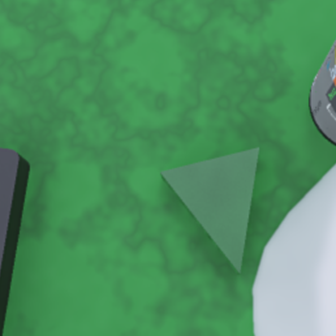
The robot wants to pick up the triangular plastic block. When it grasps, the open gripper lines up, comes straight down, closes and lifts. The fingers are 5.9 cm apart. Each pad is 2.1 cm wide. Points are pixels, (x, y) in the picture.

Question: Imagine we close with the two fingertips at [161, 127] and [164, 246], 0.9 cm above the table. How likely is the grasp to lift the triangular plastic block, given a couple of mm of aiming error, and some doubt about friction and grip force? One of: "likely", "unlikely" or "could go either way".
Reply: could go either way
